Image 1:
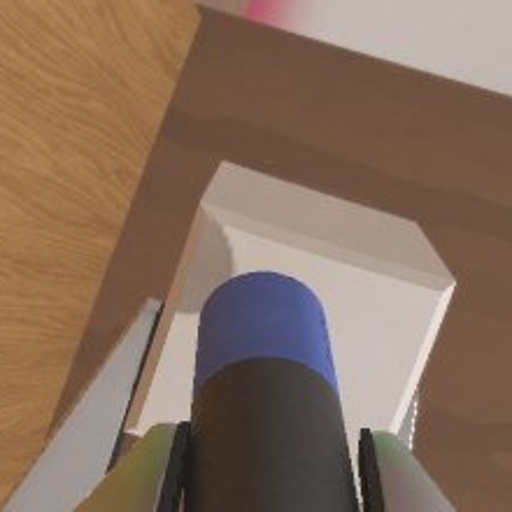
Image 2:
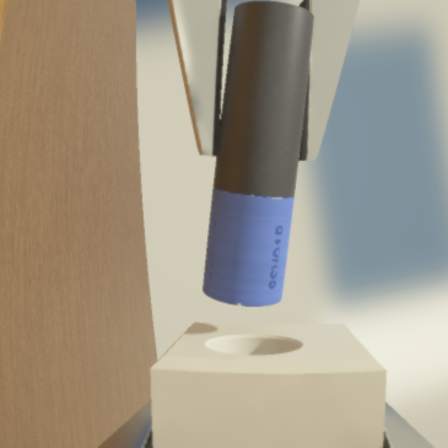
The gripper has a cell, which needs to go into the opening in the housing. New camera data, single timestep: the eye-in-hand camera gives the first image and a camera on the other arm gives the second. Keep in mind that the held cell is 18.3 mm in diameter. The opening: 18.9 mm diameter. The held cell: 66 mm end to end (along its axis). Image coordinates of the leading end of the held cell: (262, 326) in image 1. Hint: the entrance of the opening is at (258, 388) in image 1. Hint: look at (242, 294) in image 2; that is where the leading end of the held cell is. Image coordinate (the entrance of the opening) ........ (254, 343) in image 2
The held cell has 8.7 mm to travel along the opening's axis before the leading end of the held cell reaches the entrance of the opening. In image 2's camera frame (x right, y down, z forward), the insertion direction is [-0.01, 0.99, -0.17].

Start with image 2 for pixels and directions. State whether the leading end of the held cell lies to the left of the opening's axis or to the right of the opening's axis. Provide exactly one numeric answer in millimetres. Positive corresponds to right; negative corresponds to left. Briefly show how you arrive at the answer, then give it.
Tip at (242, 294), opening at (254, 343)
Gap along the axis ≈ 8.7 mm
Pushed straight in, it lands at (241, 331)
Its miss has a component of 12.3 px left
Scale that way ≈ 4.62 px/mm
Offset = 12.3 / 4.62 = 2.7 mm
Answer: -2.7
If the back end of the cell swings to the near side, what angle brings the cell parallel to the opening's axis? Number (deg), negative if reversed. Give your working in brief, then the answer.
If it were straight, the cell would be seen about 83° from end-on
It's seen about 73° from end-on
Its back end leans 83 - 73 = 10° to the near side, so its tip points to the far side
Answer: -10
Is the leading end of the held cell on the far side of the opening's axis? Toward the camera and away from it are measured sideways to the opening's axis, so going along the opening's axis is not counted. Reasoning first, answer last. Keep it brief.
Image 2: tip at (242, 294), opening at (254, 343)
Image 1: tip at (262, 326), opening at (258, 388)
Let g be the gap along the axis, d the offset away from image 2's camera, and s the offset to the right in image 2
s ≈ -2.7 mm
In image 2 it looks 11.3 mm out along the axis: 0.98 g + 0.22 d = 11.3
In image 1 it looks -9.1 mm out along the axis: 0.37 g - 0.91 d + 0.17 s = -9.1
Solving: g = 8.6 mm, d = 13.0 mm
Answer: yes
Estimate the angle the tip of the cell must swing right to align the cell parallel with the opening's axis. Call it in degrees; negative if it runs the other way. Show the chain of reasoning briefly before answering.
Tip at (242, 294)
50 mm back along its center line: (267, 76)
If it were straight, that would be at (244, 83)
The difference has a component of 21.5 px right
At about 4.3 px/mm, that's 21.5 / 4.3 = 5.0 mm
Its back end leans asin(5.0 / 50) = 6° that way, so its tip points left
Answer: 6
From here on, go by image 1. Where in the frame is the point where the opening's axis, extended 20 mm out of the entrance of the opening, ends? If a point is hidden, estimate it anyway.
(253, 440)
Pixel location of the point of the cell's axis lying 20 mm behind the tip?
(265, 401)
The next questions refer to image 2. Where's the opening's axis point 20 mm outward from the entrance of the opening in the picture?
(254, 247)
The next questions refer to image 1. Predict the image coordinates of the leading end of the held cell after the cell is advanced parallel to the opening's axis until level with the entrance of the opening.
(264, 309)
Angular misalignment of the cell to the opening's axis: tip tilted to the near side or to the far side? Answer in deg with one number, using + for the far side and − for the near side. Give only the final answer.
-11
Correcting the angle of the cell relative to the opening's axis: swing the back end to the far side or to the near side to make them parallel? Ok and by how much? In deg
11 deg to the near side
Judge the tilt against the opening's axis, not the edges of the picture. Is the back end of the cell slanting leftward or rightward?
It slants rightward.
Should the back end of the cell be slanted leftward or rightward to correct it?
It should be slanted leftward.
